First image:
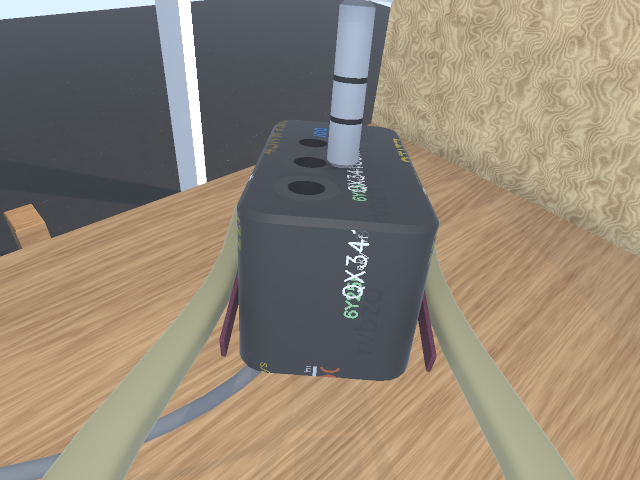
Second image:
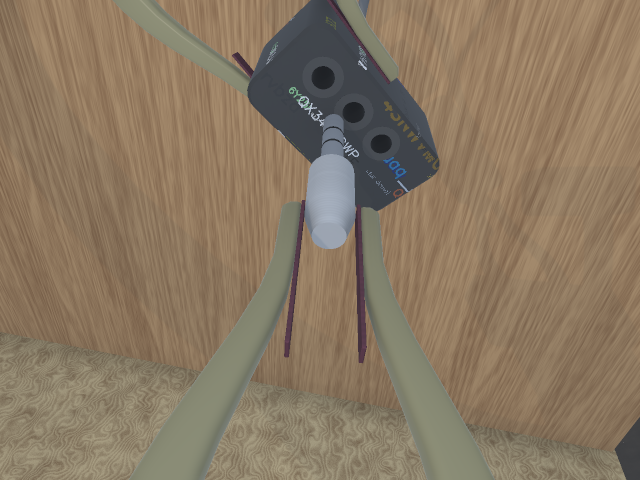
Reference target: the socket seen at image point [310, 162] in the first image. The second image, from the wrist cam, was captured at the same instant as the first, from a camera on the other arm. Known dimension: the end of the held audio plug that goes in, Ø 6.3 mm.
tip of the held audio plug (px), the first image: (341, 164)
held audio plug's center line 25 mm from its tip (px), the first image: (355, 31)
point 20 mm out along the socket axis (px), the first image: (316, 60)
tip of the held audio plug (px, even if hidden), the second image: (333, 122)
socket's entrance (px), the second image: (353, 112)
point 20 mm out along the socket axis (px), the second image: (354, 144)
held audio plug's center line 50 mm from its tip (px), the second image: (329, 221)
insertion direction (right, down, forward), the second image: [0.04, -0.66, 0.75]
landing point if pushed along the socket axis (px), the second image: (333, 121)
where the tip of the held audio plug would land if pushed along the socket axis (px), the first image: (341, 167)
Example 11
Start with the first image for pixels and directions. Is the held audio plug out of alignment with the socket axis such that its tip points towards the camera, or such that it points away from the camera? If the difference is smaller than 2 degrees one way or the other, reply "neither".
neither
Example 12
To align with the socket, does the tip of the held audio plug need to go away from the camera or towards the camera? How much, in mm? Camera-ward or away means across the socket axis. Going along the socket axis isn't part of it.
away, 1.8 mm
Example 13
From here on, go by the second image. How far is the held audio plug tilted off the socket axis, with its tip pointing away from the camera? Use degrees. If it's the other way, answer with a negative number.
0
